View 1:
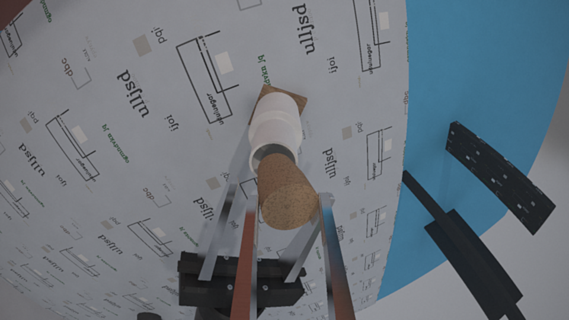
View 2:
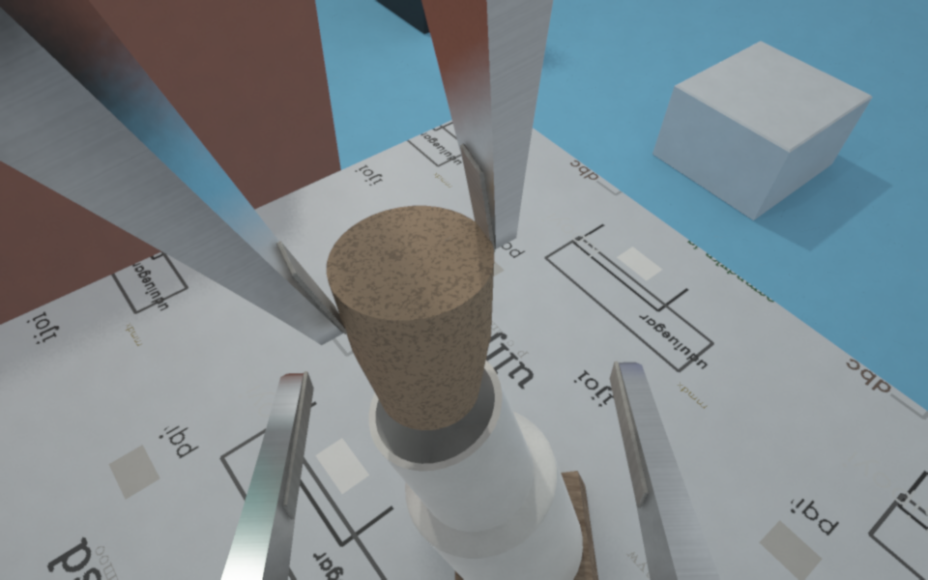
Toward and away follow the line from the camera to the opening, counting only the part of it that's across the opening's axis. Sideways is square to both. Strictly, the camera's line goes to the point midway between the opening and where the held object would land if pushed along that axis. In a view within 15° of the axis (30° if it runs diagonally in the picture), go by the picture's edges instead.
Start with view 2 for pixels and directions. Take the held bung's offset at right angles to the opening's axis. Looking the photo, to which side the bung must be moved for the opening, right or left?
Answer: Left
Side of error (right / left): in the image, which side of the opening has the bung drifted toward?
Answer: Right
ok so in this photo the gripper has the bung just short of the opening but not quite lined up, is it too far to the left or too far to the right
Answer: too far to the right
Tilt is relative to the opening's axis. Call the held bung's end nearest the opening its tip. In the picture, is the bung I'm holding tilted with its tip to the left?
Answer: Yes
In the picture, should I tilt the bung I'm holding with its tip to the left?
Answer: No
